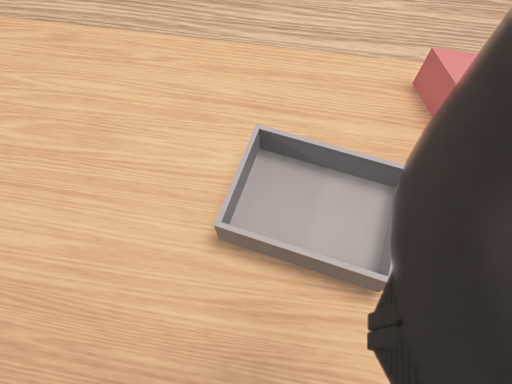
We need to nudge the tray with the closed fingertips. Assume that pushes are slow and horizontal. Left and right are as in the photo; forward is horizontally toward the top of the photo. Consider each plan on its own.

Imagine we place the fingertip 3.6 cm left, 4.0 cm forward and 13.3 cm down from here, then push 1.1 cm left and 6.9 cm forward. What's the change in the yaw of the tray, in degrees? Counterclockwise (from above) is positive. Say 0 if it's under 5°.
-38

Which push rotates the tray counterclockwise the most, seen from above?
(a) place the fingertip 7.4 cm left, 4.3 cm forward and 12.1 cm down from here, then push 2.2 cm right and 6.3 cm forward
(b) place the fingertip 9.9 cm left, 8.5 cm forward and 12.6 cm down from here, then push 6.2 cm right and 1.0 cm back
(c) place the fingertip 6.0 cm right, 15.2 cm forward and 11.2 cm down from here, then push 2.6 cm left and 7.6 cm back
(b)

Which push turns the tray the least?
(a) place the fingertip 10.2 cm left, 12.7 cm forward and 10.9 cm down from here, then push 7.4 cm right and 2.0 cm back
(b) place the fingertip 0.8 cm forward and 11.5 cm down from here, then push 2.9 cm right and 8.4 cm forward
(a)
